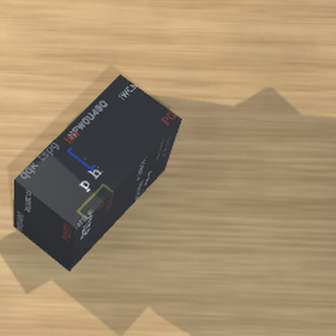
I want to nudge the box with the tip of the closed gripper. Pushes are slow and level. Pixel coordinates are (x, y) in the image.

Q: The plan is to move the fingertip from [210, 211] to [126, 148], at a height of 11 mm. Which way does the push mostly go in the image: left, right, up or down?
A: left

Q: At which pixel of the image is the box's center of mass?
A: [94, 174]

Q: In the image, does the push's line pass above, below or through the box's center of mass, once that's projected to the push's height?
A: Above it

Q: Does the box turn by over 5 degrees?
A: Yes
